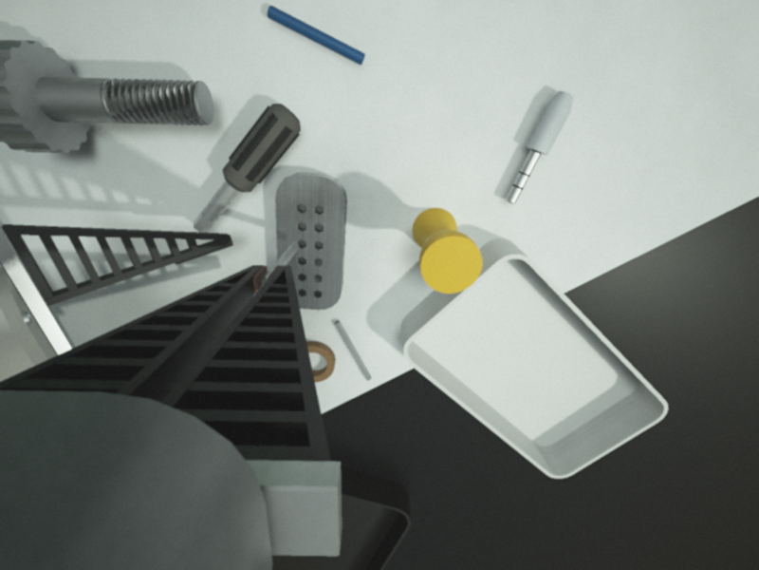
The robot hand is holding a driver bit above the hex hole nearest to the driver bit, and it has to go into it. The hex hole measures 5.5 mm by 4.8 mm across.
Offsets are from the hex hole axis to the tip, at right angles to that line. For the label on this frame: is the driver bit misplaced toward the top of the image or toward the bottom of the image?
Top

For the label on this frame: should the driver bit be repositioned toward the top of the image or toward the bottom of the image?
Bottom

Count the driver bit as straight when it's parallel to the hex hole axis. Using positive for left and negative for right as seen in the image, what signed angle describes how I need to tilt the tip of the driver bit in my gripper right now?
3°

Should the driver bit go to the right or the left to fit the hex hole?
It should go to the right.

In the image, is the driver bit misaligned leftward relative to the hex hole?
Yes
